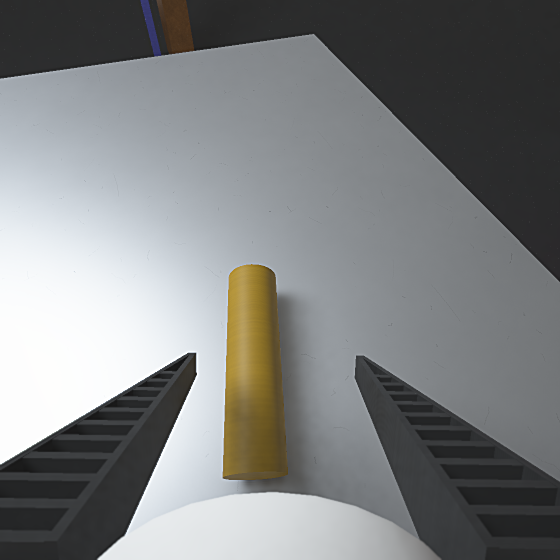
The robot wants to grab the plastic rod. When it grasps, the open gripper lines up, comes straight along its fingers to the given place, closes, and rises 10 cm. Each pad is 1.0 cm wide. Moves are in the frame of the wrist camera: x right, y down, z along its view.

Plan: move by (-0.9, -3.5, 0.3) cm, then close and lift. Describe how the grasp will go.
The fingers miss it, and close on air.
